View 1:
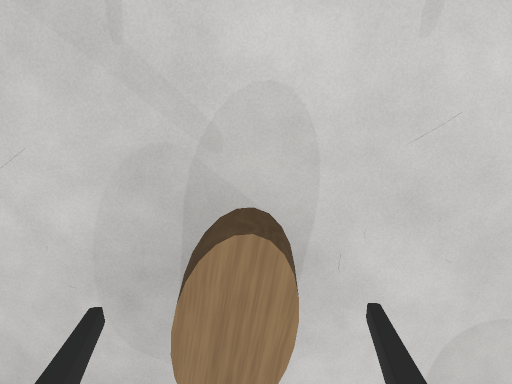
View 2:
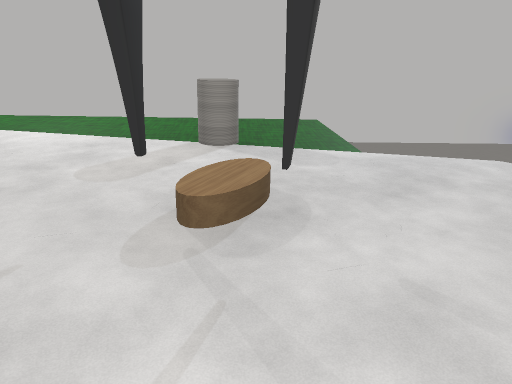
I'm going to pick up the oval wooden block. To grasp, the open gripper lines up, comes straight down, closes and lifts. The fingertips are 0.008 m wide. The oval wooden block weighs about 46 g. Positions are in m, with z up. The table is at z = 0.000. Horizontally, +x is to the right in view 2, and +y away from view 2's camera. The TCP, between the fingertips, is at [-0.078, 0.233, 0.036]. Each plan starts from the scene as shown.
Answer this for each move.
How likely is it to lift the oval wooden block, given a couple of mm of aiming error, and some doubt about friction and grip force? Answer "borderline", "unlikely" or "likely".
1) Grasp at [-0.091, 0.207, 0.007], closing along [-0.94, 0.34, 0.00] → unlikely
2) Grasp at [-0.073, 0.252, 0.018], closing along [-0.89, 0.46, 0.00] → borderline
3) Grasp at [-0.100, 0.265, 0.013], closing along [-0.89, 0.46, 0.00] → unlikely
